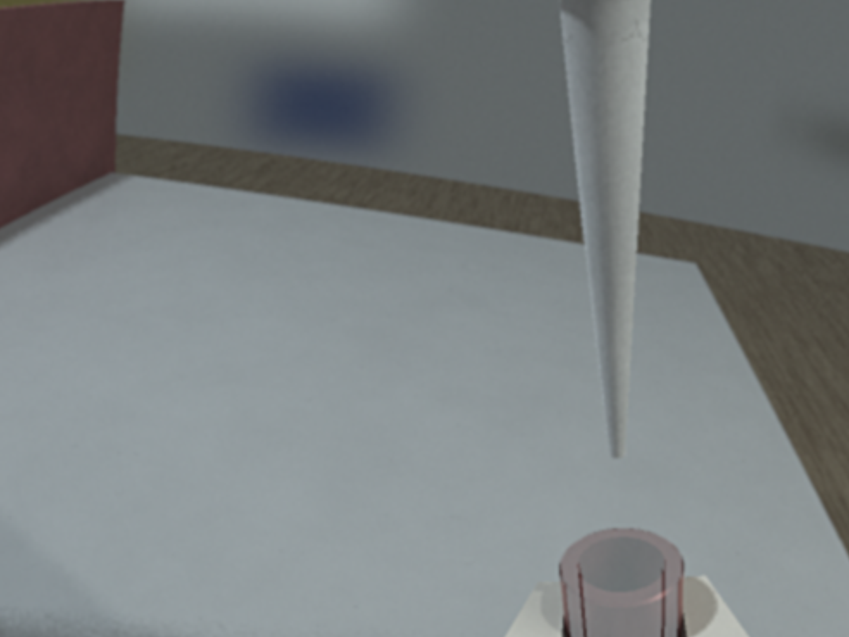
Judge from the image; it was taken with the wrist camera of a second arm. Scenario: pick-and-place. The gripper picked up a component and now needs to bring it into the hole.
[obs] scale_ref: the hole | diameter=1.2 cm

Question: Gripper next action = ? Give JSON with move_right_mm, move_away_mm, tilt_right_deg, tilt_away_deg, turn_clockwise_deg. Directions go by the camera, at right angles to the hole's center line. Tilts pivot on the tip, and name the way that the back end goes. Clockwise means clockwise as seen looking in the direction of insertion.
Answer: {"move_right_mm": 0.0, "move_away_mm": 0.0, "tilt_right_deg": 0, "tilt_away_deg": 0, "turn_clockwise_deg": 0}
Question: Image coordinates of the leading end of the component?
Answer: (617, 454)
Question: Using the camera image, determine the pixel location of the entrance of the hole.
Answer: (621, 563)
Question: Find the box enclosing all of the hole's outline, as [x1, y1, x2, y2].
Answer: [577, 537, 665, 592]
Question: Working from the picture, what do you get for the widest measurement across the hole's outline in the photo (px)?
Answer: 87 px
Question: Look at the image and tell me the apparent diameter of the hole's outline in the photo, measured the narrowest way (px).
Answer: 55 px
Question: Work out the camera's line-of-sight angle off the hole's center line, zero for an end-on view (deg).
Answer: 50°
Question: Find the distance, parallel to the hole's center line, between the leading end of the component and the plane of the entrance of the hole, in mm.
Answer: 18 mm
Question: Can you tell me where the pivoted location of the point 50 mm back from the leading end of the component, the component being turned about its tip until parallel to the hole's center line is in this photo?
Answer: (605, 29)
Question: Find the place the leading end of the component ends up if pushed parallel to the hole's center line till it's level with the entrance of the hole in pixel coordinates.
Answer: (621, 563)
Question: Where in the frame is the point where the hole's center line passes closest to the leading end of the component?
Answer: (617, 454)
